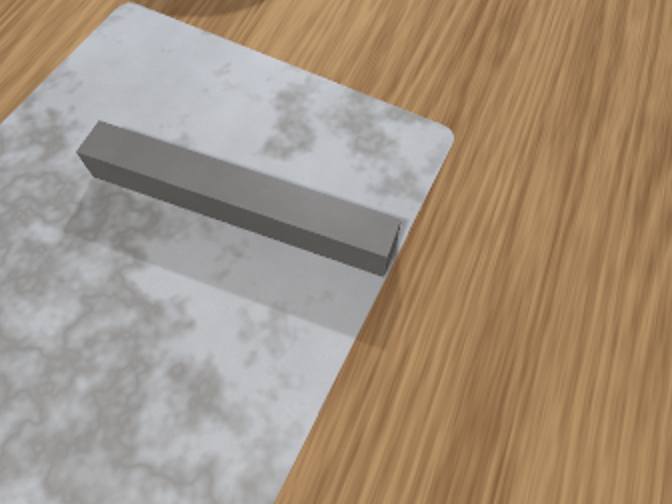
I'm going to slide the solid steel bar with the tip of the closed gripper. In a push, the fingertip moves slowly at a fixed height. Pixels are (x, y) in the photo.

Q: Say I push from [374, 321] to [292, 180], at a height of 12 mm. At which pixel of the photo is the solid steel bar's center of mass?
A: [237, 196]

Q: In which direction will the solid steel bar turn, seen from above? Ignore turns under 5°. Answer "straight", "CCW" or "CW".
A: CCW
